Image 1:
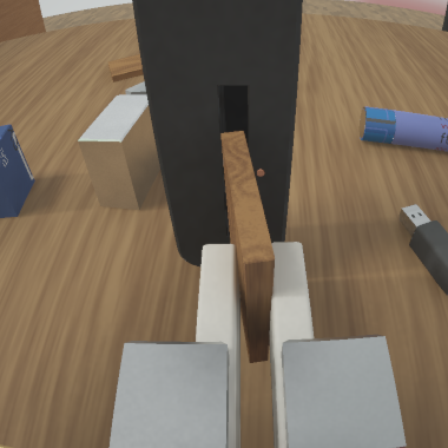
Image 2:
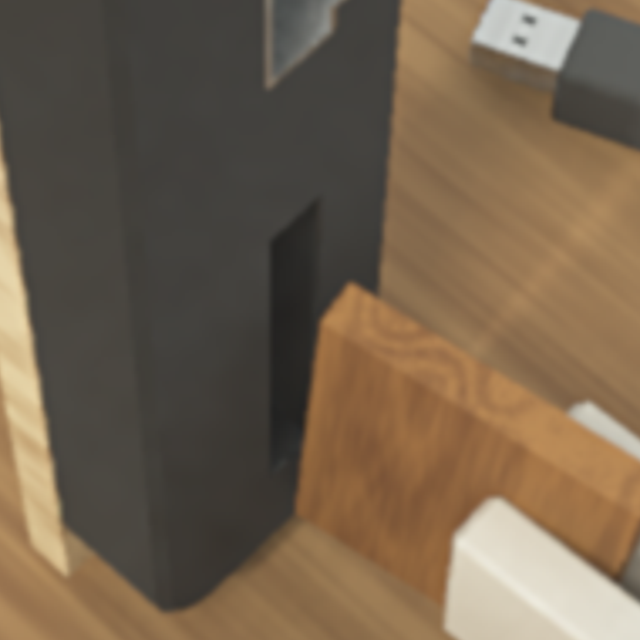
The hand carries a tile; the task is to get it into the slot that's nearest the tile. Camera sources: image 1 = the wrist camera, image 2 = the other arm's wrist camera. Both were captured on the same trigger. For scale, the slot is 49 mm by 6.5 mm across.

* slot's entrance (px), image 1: (235, 172)
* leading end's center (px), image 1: (236, 204)
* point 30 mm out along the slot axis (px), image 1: (230, 264)
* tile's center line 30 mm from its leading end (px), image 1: (255, 303)
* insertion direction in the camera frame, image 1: [0.02, -0.74, 0.67]
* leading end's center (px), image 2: (319, 406)
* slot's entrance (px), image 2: (293, 347)
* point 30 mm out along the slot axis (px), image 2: (520, 533)
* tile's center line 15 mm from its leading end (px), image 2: (442, 482)
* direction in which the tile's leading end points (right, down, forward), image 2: [-0.83, -0.52, 0.21]
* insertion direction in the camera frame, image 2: [-0.73, -0.60, 0.34]
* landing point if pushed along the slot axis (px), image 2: (293, 384)
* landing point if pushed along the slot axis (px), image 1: (237, 195)

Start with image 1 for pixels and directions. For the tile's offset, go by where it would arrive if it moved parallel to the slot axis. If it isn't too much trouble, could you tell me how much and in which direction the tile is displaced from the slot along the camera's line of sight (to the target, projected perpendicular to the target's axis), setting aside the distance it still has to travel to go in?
7.9 mm away from the camera

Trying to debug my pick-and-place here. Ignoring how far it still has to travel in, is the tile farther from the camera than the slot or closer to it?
Farther

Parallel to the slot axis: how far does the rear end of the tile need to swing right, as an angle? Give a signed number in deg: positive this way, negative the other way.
-9.9

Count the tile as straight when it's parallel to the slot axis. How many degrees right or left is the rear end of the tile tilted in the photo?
9.9° right.

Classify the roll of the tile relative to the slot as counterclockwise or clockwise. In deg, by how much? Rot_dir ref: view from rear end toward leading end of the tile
counterclockwise, 1.0°

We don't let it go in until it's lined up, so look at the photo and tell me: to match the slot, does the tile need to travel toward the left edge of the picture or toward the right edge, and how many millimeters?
Toward the left edge, 0.7 mm

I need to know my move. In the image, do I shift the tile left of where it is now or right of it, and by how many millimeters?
Left of it, 0.7 mm

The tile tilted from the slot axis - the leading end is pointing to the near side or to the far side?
near side

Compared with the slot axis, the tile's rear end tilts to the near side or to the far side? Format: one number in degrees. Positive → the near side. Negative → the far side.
-3.0

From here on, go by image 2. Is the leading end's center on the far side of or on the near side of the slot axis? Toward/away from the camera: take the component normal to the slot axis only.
far side

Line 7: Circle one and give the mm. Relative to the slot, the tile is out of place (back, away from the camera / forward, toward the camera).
Back, away from the camera, 7.4 mm
